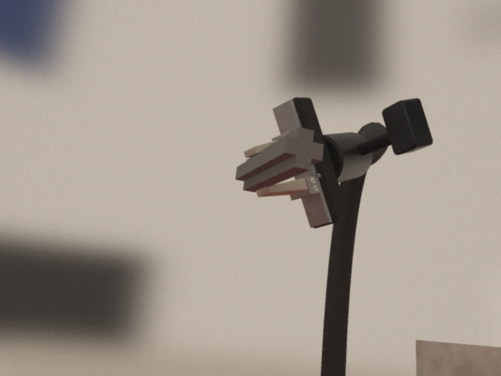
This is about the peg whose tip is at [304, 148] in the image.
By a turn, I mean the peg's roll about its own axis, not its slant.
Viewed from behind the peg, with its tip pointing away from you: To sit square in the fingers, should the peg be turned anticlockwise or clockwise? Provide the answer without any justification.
clockwise
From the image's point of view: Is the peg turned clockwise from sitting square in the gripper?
yes
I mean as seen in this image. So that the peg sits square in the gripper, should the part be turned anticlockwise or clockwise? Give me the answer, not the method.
anticlockwise
